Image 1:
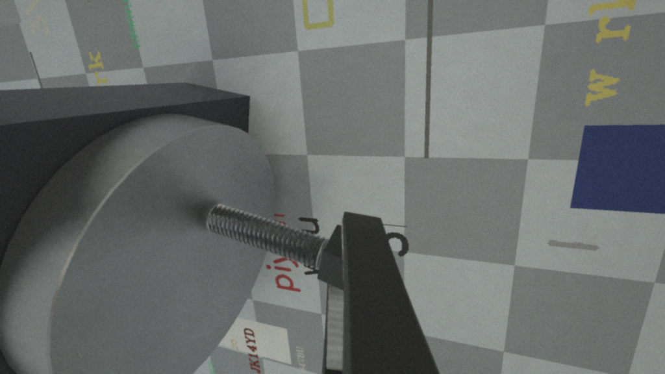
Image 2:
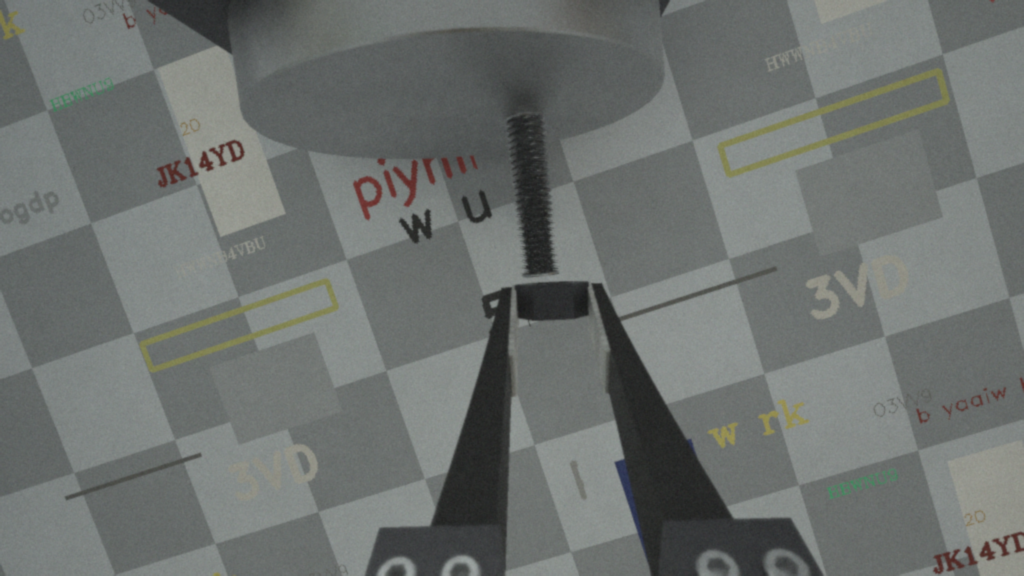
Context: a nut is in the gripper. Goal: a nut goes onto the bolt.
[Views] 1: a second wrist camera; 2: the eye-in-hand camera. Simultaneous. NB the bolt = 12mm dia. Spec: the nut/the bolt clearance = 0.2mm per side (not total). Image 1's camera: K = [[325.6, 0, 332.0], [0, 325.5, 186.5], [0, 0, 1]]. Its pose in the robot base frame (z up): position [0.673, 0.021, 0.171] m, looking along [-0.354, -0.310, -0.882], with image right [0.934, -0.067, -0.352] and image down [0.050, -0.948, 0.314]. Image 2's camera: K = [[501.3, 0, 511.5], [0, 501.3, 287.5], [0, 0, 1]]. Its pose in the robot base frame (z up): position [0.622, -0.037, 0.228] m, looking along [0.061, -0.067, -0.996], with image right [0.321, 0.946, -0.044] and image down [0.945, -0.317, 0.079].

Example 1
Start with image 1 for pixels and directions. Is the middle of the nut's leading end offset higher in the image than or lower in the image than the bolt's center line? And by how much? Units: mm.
Higher, 2 mm

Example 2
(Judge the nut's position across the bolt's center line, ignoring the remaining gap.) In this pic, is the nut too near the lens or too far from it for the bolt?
Too near

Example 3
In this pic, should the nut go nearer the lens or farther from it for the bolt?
Farther

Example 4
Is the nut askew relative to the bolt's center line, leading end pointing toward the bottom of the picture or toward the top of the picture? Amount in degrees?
Up, 4°

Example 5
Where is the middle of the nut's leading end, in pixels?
(330, 251)

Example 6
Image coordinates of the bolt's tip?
(324, 254)

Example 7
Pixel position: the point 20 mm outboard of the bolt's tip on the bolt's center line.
(378, 272)

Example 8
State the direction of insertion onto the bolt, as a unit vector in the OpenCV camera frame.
[-0.93, -0.26, 0.28]

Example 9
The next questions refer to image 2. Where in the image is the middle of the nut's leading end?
(551, 282)

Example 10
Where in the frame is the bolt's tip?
(540, 275)

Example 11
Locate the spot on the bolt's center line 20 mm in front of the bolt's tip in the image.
(547, 340)

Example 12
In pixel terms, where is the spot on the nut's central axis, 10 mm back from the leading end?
(553, 316)

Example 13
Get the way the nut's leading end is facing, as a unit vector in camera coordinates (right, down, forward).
[-0.05, -1.00, -0.05]

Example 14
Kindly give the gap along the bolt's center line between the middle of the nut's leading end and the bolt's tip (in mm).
2 mm

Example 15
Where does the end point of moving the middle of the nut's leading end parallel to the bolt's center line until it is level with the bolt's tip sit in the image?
(550, 274)

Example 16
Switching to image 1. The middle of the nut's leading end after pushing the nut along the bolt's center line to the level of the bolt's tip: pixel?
(324, 248)
